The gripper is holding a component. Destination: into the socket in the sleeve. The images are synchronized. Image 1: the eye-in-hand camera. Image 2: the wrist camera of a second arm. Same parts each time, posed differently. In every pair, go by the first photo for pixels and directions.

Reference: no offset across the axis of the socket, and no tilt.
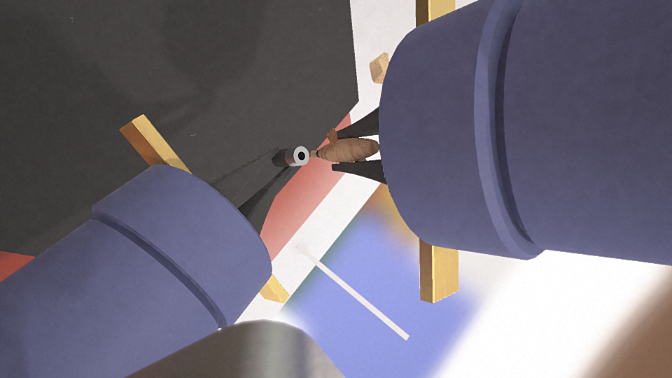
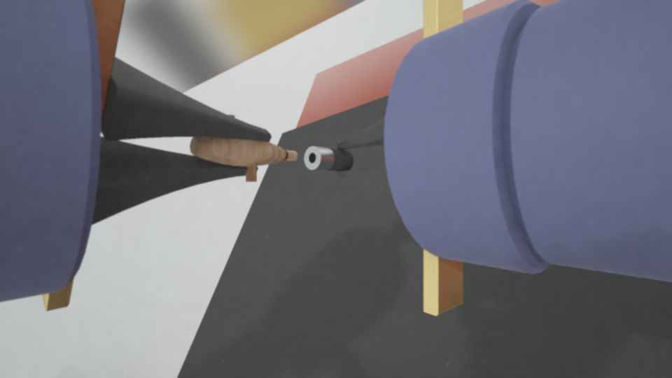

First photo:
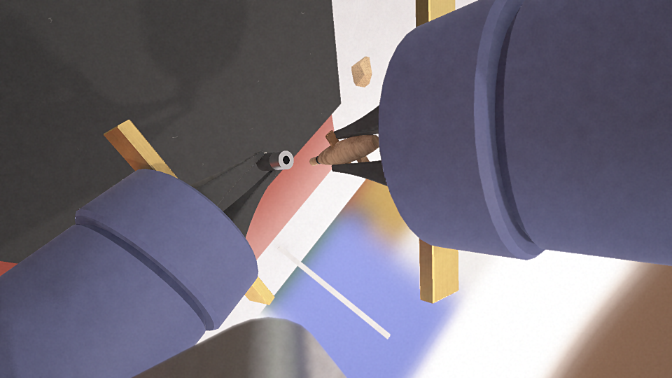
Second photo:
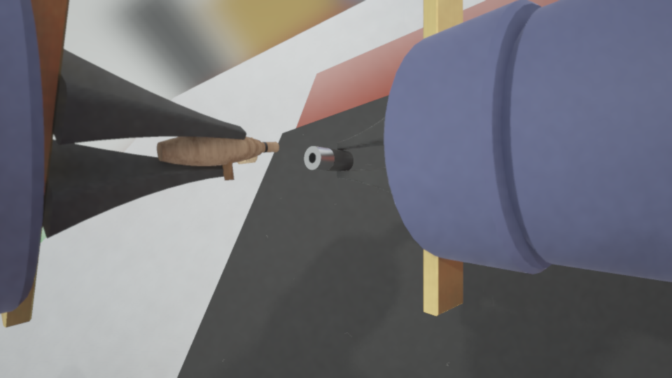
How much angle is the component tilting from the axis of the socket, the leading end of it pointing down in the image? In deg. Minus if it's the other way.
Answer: +8.7

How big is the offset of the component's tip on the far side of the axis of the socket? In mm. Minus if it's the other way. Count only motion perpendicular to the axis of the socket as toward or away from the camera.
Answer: +2

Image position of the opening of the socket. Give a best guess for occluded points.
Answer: (286, 160)

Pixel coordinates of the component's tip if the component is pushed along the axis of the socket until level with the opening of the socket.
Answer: (289, 164)

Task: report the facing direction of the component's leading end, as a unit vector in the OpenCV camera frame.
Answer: [-0.69, 0.15, 0.70]

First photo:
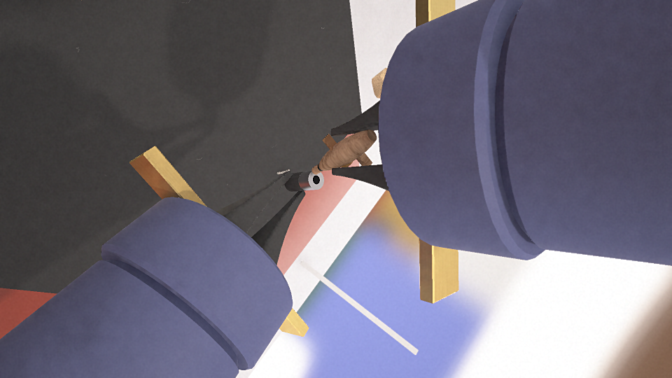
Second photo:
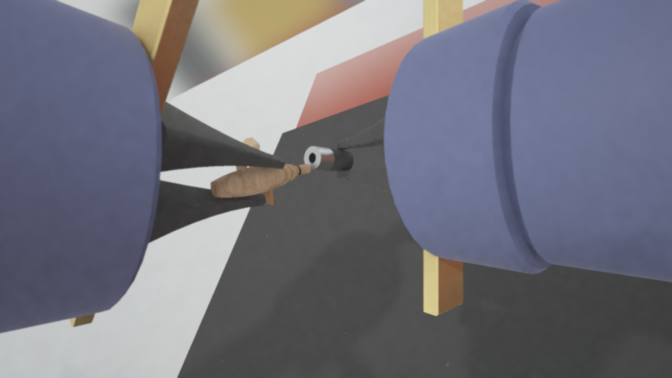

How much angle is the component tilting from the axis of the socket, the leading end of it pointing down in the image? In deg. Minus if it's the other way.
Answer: +15.7

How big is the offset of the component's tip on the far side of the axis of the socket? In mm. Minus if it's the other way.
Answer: -1

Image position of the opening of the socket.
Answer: (316, 179)

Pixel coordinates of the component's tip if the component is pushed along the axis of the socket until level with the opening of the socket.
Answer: (313, 171)

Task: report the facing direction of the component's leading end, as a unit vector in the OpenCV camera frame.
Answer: [-0.62, 0.32, 0.72]
